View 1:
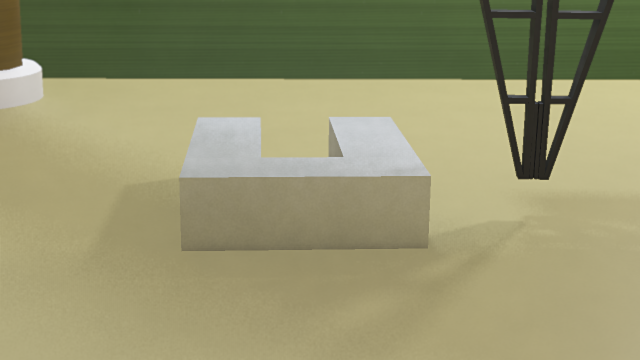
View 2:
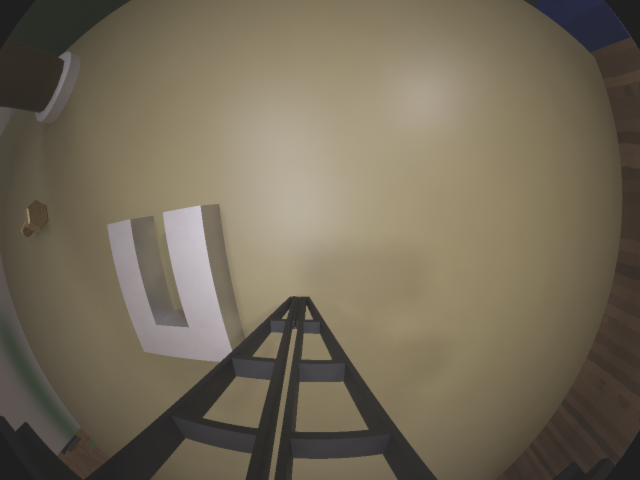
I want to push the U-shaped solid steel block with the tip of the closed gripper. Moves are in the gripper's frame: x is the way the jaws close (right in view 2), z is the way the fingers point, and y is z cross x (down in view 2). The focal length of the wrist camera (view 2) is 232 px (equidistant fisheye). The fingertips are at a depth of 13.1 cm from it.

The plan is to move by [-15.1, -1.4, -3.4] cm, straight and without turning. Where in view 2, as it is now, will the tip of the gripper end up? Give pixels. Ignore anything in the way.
[79, 278]

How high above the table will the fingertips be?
4.8 cm

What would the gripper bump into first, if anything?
The U-shaped solid steel block

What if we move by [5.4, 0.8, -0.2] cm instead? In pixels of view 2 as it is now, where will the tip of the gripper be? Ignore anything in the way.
[389, 311]

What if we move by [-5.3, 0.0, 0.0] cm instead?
[214, 295]
